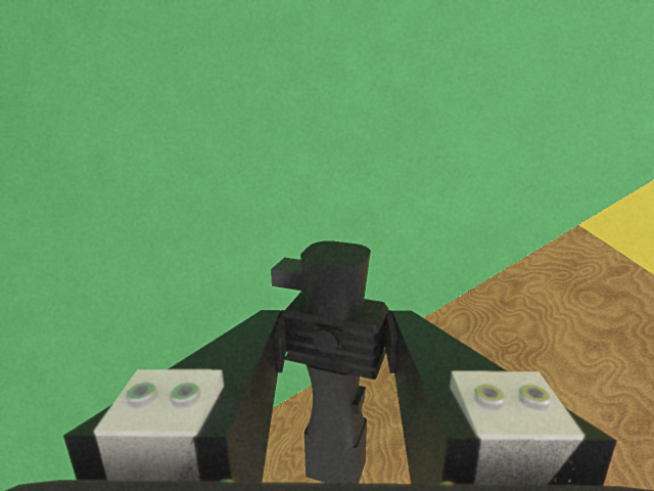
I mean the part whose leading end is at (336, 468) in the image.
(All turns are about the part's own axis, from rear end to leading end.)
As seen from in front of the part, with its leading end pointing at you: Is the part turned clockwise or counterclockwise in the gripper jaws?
Counterclockwise

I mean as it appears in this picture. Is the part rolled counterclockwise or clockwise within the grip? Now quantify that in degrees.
Clockwise, 19 degrees

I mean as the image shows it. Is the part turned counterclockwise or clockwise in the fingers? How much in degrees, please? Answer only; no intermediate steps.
Clockwise, 19 degrees

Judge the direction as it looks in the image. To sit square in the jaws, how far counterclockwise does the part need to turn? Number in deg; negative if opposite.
19
